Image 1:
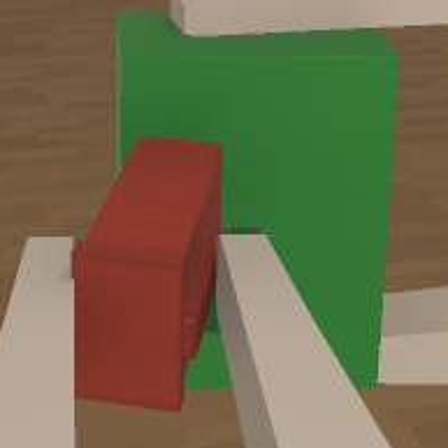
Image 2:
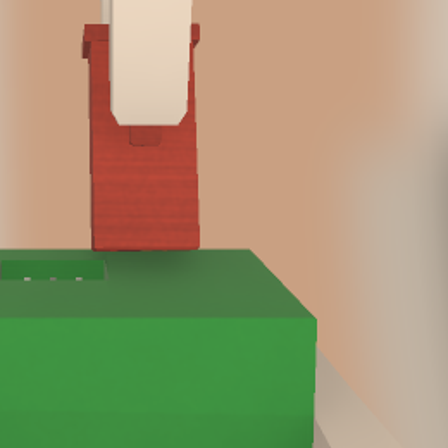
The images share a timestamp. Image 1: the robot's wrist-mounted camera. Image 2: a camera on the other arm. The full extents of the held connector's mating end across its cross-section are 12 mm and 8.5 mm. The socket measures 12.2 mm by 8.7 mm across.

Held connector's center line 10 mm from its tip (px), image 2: x=141, y=166
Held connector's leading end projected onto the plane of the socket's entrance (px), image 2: x=143, y=260

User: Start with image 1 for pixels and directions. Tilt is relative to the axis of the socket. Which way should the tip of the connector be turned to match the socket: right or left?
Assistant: Left

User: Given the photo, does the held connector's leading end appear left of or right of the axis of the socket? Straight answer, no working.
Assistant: Left

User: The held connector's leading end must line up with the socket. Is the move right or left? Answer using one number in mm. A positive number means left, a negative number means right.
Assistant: -2
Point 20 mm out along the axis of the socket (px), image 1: x=242, y=394
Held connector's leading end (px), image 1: x=180, y=192
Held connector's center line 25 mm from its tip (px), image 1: x=129, y=323
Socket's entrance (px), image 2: x=53, y=269
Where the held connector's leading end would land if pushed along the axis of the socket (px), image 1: x=179, y=187

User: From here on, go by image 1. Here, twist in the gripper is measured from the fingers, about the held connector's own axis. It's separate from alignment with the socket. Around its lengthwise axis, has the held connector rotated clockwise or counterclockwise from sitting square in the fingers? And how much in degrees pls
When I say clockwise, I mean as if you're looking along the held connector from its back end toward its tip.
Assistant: 0°

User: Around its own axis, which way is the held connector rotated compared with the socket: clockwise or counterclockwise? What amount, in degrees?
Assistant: 0°
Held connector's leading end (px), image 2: x=143, y=250

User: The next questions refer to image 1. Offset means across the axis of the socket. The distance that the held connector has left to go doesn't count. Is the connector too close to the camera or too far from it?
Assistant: Too close

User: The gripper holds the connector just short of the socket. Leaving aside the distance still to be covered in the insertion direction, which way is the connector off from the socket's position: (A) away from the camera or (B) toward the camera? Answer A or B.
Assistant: B
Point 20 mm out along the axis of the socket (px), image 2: x=53, y=93
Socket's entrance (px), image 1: x=216, y=281

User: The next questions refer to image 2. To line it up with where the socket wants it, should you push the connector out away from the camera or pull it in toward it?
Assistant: Pull in

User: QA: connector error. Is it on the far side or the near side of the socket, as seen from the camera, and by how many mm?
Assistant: Far side, 5 mm
